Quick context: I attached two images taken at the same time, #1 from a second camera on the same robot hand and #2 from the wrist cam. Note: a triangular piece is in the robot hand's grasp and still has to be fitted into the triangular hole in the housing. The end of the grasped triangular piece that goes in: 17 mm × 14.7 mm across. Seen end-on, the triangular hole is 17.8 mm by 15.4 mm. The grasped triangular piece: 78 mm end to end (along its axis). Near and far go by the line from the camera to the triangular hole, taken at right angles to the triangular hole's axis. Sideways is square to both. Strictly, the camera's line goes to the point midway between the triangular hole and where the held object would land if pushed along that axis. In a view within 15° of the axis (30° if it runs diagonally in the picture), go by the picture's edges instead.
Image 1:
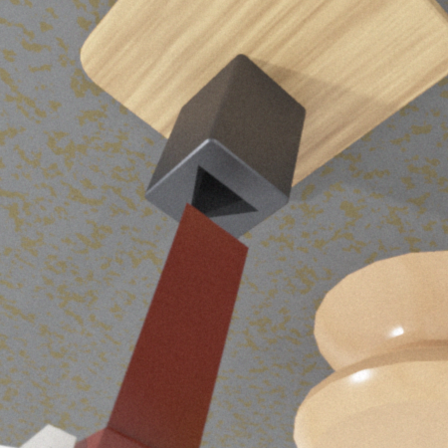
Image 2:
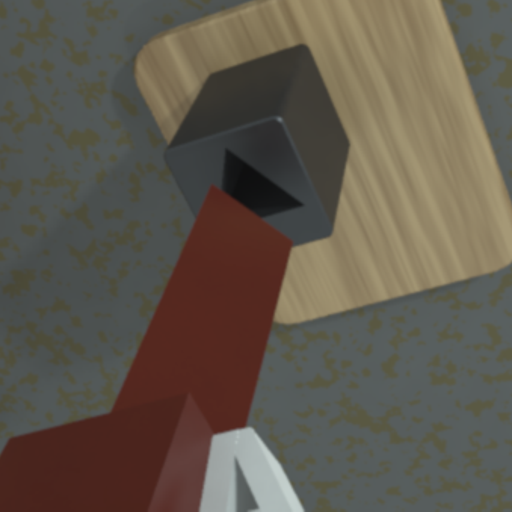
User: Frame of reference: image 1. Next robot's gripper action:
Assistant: It's lined up and straight, so guide it straight in.
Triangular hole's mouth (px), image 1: [215, 199]
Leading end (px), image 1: [204, 236]
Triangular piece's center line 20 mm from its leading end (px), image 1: [181, 308]
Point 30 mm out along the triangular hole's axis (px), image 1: [183, 301]
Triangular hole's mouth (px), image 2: [249, 195]
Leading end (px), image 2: [236, 231]
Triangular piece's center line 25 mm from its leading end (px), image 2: [202, 324]
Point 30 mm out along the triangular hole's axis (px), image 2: [212, 296]
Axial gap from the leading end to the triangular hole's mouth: 12 mm
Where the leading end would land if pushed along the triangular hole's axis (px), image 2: [249, 195]
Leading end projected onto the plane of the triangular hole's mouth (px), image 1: [215, 199]
